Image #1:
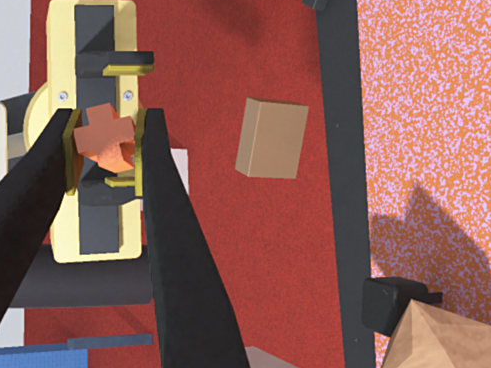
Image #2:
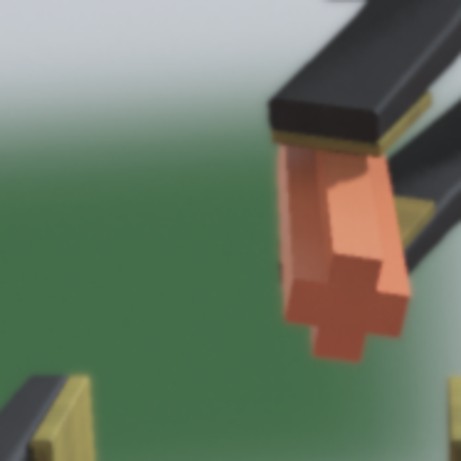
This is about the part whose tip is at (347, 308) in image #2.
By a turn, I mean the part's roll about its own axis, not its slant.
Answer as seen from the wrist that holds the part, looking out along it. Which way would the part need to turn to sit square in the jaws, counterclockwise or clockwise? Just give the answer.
Clockwise
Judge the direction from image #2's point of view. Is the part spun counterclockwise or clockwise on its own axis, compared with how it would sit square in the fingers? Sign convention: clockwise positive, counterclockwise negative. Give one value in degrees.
14
